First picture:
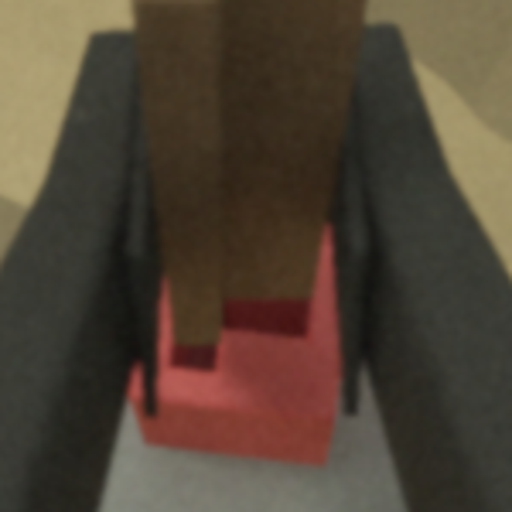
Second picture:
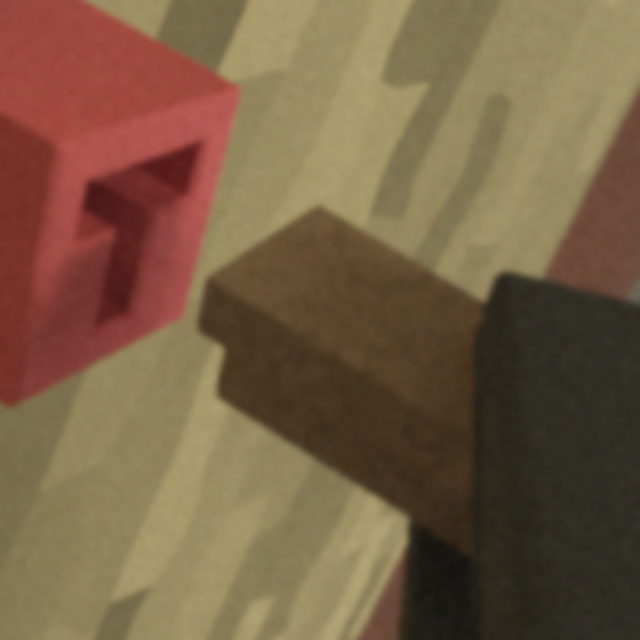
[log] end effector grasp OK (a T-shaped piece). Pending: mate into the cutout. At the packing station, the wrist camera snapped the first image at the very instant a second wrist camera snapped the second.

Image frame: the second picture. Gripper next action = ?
Twist the T-shaped piece 7° clockwise, as seen from its tail end. Then guide it straight in.
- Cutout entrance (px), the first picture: (243,310)
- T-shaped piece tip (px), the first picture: (242,279)
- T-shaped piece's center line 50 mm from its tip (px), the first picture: (251,16)
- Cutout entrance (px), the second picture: (132,246)
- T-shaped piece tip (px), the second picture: (243,311)
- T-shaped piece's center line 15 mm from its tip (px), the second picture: (425,423)
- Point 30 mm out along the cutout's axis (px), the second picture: (498,460)
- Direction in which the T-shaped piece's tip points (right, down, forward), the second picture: [-0.84, -0.52, 0.15]
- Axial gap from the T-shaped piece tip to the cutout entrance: 9.5 mm
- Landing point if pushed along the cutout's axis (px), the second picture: (132,246)
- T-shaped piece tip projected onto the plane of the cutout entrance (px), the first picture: (243,309)
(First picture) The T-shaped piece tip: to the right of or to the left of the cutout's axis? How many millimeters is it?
Right, 0.1 mm
